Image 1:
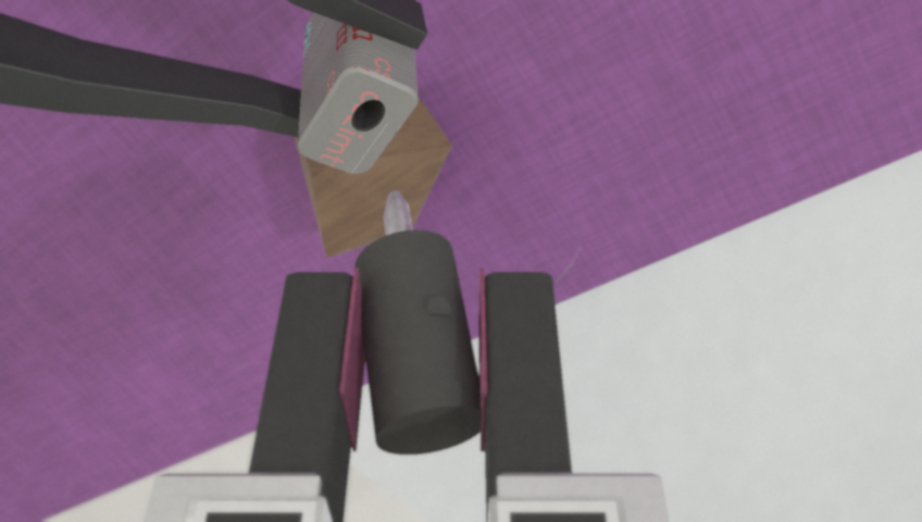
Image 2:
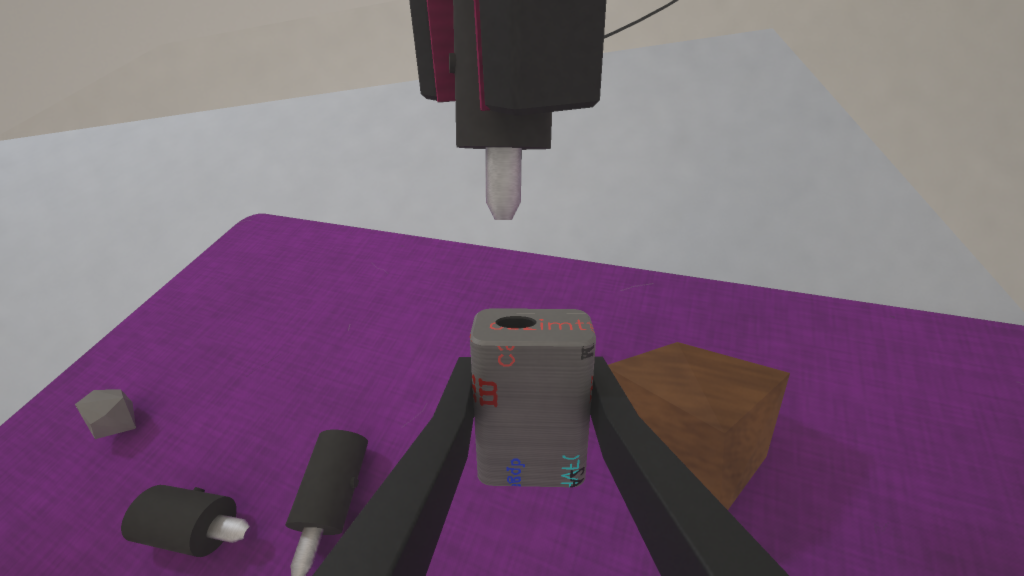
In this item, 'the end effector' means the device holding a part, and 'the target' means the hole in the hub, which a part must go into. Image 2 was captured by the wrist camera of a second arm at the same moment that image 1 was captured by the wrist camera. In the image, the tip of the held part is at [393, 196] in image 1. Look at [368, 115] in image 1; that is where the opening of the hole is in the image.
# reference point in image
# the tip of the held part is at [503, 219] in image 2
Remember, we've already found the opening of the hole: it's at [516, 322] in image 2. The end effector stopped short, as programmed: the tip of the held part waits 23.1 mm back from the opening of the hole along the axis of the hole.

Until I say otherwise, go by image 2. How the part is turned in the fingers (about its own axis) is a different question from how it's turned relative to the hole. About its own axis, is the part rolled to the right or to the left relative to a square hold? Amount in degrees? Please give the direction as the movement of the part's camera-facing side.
left, 22°
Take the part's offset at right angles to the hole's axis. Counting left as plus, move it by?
-2.5 mm
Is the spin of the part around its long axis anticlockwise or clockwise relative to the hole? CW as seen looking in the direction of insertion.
anticlockwise
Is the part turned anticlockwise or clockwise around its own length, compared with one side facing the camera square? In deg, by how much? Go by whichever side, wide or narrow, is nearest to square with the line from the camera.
anticlockwise, 8°
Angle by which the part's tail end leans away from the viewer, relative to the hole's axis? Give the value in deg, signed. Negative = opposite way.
+7
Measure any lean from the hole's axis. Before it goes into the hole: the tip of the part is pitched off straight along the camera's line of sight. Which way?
Toward the lens
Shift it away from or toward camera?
Toward
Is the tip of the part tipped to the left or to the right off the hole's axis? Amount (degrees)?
left, 1°
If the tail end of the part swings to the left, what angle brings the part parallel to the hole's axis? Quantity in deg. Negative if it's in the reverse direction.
+1
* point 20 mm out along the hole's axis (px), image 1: [368, 186]
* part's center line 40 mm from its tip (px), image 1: [425, 391]
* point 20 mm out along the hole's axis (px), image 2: [515, 238]
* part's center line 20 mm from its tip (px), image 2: [504, 121]
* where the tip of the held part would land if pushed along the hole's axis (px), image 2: [505, 314]
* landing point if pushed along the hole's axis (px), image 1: [390, 113]
